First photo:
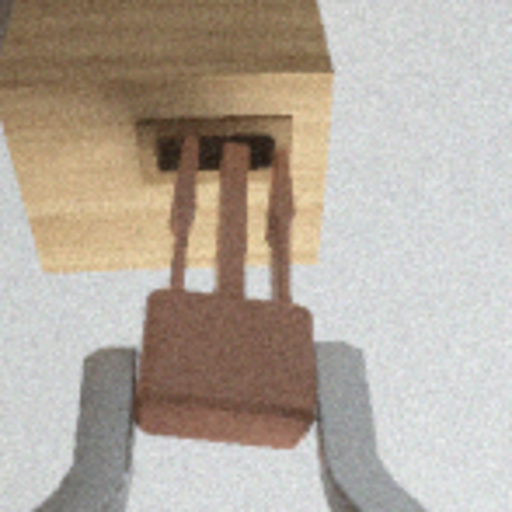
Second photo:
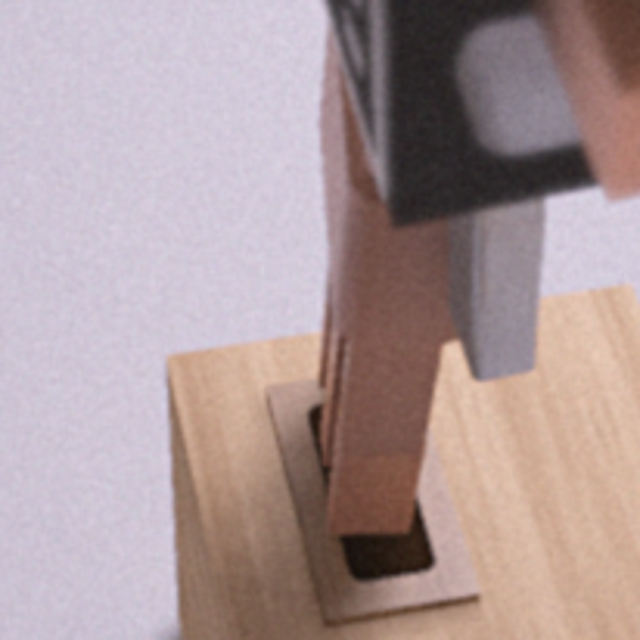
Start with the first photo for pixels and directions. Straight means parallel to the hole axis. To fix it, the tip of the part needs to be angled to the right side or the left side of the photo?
It needs to be angled to the left side.
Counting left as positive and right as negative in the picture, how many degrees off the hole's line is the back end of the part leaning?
4°
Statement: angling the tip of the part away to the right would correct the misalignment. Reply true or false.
false
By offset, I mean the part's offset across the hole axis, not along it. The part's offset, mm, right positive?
2.8 mm
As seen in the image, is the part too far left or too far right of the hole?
Too far right
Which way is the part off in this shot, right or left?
It's off to the right.
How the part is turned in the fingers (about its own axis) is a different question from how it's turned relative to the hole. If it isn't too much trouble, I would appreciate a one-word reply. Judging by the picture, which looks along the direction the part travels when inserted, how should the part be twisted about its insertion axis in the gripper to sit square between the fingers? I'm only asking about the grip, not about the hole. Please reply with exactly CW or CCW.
CCW
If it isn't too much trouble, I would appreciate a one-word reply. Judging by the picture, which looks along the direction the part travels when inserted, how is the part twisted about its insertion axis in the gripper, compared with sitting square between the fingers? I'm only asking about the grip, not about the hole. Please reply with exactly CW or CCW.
CW
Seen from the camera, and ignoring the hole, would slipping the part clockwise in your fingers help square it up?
No
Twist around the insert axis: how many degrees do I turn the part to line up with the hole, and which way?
9°, counterclockwise
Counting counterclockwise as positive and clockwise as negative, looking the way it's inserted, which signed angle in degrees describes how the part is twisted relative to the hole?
-9°
